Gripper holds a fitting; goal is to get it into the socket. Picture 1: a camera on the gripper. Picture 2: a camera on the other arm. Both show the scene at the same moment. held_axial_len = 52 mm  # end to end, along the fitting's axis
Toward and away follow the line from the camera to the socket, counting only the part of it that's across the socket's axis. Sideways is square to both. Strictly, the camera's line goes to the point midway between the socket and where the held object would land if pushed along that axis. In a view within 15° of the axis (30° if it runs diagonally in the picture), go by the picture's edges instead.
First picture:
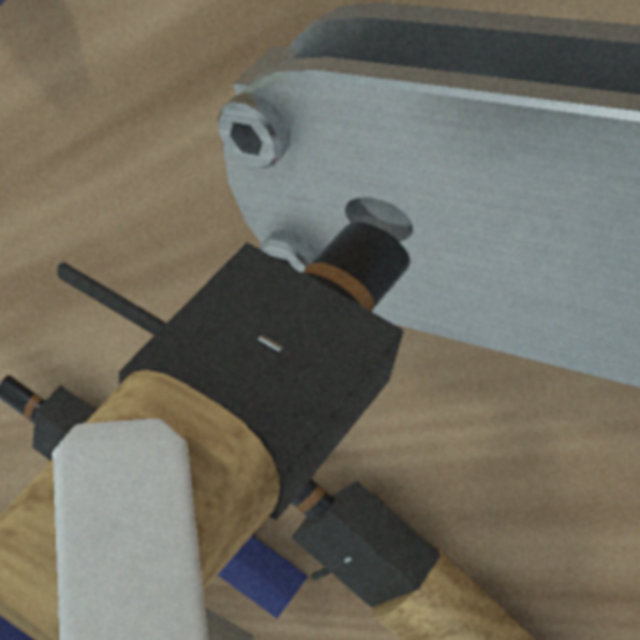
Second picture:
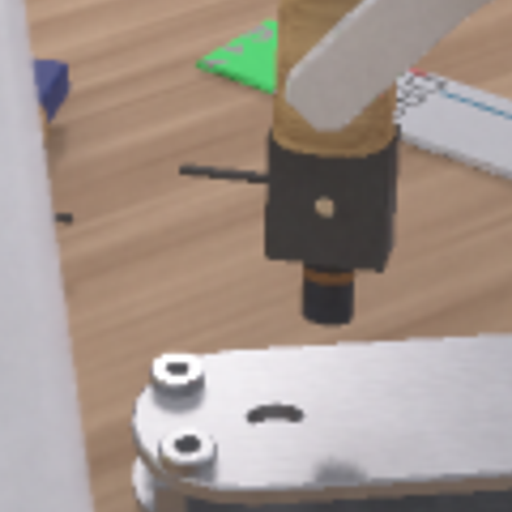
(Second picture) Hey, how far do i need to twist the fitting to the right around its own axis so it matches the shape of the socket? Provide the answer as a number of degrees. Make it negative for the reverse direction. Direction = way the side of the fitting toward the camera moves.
+20.5
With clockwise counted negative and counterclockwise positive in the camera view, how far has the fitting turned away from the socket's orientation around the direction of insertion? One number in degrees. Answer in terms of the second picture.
-20.5°
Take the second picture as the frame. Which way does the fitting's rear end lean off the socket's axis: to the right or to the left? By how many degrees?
0.4° left
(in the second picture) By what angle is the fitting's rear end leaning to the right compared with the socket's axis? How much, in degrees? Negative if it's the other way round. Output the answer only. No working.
-0.4
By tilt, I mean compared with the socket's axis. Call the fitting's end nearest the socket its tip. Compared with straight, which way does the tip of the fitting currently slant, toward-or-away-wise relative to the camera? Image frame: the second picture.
Toward the camera
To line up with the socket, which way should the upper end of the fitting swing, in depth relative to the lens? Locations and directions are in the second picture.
Toward the lens
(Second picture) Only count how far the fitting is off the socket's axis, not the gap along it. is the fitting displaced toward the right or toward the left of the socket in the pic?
toward the right
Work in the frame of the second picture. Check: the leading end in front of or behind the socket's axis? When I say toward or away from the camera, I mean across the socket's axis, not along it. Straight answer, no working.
behind
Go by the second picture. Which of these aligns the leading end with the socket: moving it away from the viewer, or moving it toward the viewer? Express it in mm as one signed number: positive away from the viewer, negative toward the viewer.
-6.3
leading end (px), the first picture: (378, 245)
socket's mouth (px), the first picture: (378, 219)
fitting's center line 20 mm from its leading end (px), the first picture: (212, 431)
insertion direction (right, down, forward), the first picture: [0.56, -0.69, 0.45]
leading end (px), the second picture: (327, 317)
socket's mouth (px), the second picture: (274, 416)
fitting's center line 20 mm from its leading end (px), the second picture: (333, 144)
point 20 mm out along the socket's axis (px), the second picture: (278, 255)
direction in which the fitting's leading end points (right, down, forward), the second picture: [0.05, 0.79, 0.61]
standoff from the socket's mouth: 8.5 mm
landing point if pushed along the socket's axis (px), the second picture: (324, 382)
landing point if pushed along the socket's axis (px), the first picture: (436, 174)
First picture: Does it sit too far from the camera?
No.
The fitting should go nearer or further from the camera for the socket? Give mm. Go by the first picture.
Further, 8.0 mm.
